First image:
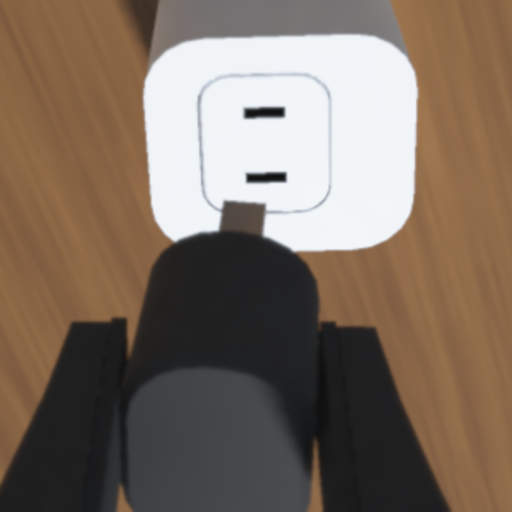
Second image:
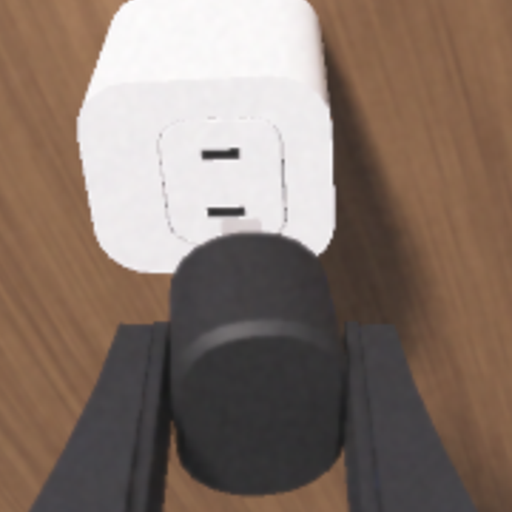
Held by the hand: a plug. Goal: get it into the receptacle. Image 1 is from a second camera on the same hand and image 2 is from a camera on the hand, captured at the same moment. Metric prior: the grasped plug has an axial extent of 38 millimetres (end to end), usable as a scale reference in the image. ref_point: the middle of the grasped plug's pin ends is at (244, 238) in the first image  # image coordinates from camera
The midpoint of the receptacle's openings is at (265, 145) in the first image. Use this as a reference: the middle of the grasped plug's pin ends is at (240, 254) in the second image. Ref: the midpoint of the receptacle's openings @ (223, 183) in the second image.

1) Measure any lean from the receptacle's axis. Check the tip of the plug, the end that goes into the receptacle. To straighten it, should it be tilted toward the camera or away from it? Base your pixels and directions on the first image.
Away from it

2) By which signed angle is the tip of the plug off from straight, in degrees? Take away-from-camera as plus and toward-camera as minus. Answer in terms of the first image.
-3°

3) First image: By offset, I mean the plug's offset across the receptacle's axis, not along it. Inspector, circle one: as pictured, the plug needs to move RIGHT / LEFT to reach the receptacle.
Right

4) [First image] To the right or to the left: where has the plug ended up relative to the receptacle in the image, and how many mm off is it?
To the left, 3.8 mm

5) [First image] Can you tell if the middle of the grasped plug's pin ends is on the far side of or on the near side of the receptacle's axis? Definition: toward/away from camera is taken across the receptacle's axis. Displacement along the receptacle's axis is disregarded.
Far side

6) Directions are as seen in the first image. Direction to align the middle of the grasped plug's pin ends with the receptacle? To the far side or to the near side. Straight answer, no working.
Near side

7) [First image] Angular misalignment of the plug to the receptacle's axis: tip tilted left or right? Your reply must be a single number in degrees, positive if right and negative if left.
6

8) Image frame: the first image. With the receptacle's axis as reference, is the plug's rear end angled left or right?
Left
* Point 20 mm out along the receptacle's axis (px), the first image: (268, 218)
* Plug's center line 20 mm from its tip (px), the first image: (230, 342)
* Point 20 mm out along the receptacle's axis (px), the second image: (218, 251)
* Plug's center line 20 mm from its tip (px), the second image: (250, 333)
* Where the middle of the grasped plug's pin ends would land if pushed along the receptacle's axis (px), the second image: (243, 176)
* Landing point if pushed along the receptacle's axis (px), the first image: (243, 153)

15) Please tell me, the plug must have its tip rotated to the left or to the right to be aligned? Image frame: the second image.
To the right.

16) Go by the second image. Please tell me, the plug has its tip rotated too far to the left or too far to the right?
Too far to the left.
